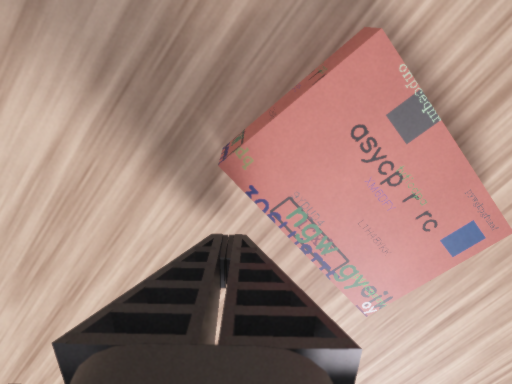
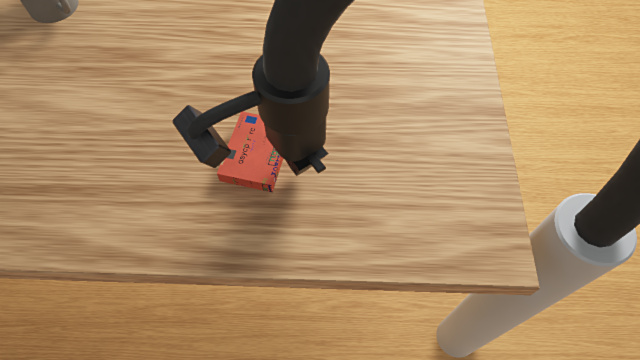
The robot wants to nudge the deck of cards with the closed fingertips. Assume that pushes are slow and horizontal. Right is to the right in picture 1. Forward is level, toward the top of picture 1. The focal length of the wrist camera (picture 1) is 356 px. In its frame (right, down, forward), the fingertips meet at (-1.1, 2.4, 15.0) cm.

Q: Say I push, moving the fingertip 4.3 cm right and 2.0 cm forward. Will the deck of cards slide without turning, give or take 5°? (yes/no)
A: yes
